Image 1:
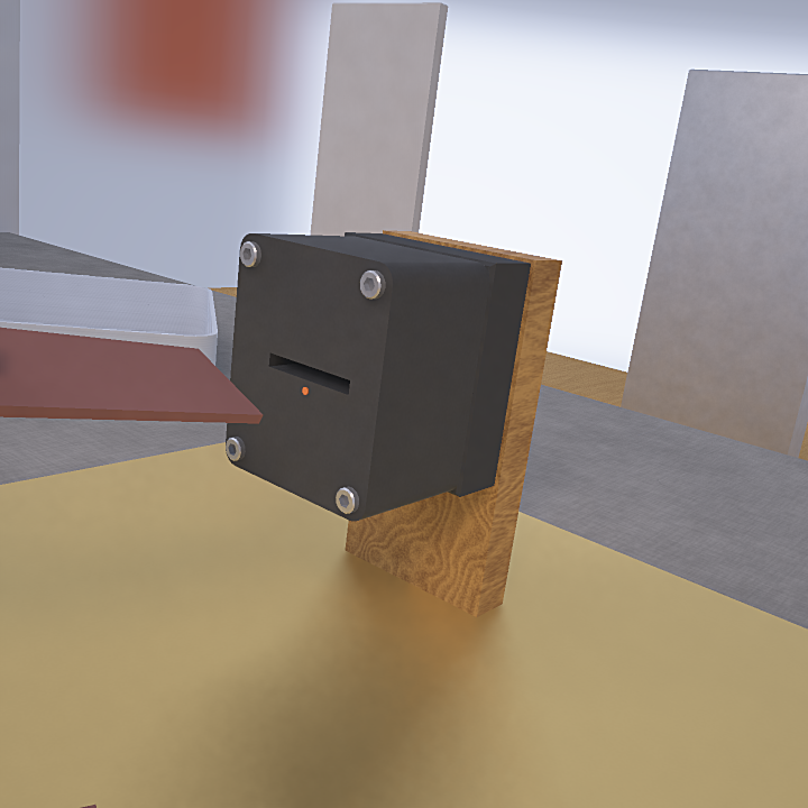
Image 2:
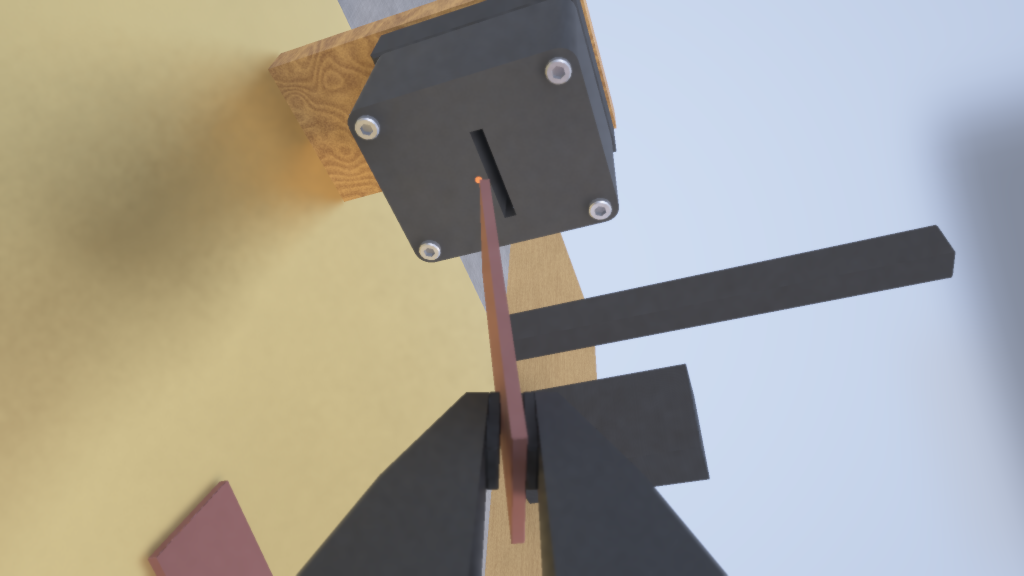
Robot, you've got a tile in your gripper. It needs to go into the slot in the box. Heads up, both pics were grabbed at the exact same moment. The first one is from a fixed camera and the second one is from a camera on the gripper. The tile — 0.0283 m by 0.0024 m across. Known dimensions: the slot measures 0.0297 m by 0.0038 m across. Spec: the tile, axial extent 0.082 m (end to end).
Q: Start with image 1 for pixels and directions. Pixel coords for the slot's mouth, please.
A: [307, 373]
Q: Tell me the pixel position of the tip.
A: [228, 384]
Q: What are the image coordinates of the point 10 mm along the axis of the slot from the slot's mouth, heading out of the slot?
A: [278, 377]
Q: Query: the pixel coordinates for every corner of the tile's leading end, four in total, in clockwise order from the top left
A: [199, 348], [264, 414], [259, 423], [195, 356]
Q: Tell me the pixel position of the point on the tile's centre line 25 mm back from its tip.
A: [137, 378]
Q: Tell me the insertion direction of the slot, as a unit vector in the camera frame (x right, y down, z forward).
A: [0.64, -0.13, 0.75]
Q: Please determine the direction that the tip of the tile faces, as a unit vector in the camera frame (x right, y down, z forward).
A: [0.62, 0.02, 0.79]
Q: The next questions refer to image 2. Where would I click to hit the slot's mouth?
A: [494, 175]
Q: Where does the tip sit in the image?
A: [485, 227]
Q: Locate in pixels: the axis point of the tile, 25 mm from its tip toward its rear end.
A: [492, 285]
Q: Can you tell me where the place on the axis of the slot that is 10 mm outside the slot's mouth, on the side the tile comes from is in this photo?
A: [491, 194]
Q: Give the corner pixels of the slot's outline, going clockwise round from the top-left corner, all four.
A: [469, 132], [482, 128], [516, 215], [504, 218]
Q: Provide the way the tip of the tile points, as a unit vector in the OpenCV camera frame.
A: [-0.10, -0.60, 0.79]
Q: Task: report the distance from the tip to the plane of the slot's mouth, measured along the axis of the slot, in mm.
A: 25.6 mm
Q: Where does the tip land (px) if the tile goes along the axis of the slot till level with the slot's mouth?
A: [493, 175]
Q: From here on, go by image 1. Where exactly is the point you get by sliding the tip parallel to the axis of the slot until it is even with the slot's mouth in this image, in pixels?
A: [307, 374]
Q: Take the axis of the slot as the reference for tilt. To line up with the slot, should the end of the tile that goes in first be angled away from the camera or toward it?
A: toward
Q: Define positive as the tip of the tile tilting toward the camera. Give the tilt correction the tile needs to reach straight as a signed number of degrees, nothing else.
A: 3
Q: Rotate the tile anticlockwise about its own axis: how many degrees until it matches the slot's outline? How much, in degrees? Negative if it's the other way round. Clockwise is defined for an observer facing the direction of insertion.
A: 19
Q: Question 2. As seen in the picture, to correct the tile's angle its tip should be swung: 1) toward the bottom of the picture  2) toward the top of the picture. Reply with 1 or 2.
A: 2
